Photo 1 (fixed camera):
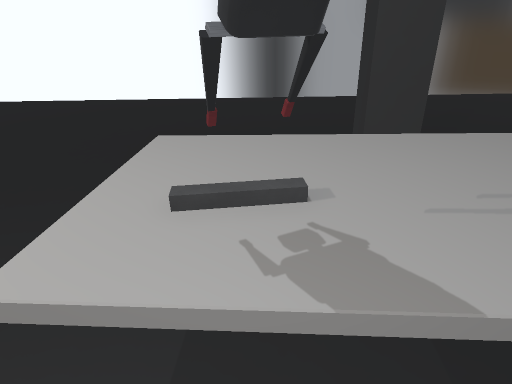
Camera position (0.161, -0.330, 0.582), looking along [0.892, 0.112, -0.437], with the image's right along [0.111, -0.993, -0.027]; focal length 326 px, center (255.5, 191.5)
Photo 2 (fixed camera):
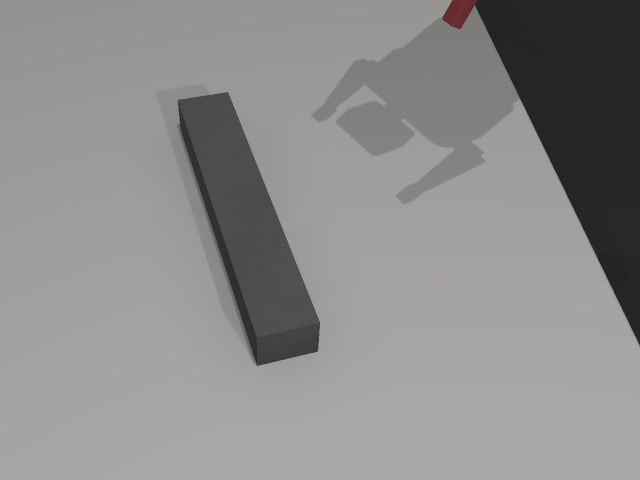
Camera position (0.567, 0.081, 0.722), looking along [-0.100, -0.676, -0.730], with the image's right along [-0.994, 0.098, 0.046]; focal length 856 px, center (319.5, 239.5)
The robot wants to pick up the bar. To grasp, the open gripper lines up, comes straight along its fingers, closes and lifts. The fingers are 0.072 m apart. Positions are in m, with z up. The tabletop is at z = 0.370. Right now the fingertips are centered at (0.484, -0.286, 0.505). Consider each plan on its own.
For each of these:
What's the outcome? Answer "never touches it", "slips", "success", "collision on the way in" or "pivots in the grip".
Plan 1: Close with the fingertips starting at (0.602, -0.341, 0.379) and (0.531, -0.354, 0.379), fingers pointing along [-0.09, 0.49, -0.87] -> success
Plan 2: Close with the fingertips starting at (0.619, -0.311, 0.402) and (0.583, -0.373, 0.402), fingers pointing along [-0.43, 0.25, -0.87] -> never touches it
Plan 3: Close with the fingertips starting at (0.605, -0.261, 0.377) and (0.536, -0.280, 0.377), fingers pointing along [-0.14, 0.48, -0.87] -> success
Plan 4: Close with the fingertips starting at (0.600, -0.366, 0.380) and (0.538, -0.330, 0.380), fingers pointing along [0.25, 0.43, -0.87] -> slips
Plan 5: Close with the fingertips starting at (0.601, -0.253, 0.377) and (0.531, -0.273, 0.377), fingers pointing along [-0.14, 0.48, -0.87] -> success
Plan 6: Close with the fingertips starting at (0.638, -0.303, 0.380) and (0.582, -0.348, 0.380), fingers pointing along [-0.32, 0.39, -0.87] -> collision on the way in
